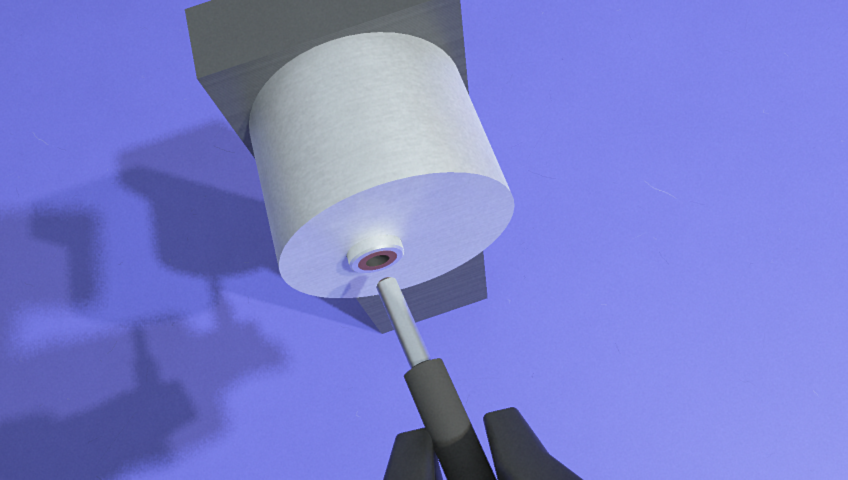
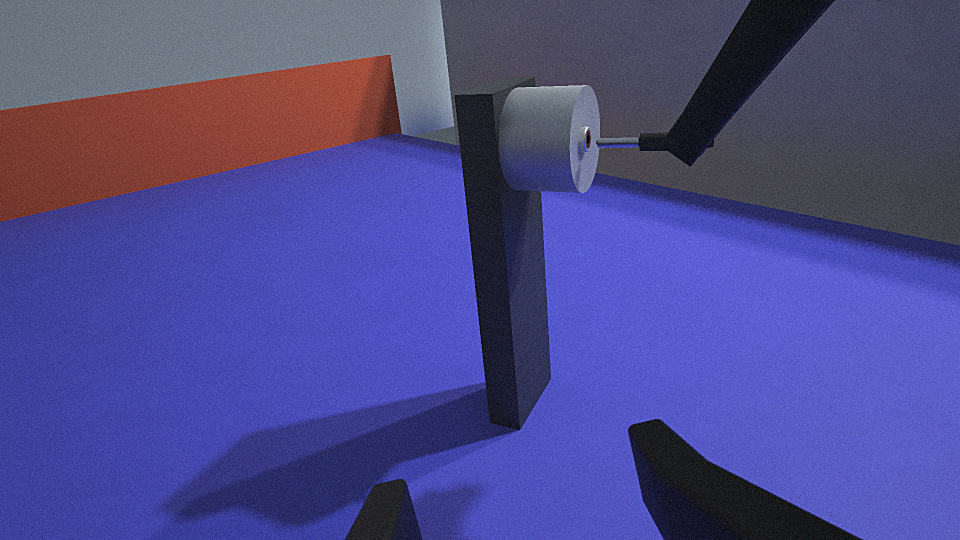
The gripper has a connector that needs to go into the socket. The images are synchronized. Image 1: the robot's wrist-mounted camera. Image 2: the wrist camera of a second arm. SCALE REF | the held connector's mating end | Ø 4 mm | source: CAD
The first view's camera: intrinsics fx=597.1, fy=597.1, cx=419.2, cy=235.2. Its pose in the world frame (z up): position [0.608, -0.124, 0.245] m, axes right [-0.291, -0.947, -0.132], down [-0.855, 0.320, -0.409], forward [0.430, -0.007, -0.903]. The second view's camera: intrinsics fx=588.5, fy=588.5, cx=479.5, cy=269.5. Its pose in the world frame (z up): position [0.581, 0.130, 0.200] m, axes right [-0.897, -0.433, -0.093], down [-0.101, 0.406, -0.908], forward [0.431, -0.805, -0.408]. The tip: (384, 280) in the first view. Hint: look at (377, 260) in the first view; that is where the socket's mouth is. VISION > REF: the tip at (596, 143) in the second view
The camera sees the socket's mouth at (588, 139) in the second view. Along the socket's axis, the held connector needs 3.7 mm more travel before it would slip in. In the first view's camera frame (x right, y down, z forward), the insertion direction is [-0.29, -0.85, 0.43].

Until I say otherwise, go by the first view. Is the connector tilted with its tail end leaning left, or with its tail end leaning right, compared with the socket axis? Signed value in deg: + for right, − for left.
6.3

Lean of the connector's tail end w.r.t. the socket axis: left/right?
Right

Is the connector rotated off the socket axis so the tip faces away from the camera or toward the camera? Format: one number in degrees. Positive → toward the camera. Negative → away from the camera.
-0.6

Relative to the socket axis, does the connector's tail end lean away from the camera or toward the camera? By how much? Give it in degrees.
Toward, 0.6°

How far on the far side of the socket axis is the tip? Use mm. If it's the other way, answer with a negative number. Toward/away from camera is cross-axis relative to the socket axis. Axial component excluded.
1.5

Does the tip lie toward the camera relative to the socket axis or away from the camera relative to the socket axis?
Away

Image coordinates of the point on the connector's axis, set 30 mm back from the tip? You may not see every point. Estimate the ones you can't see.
(451, 434)

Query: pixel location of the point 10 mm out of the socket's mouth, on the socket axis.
(392, 309)

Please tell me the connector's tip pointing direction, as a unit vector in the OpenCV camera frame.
[-0.39, -0.81, 0.43]

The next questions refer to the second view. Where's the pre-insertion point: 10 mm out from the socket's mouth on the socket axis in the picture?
(611, 139)

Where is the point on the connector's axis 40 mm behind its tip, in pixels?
(696, 141)

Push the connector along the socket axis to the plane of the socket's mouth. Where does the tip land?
(588, 143)

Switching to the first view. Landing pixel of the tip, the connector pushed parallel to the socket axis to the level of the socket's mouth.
(379, 263)
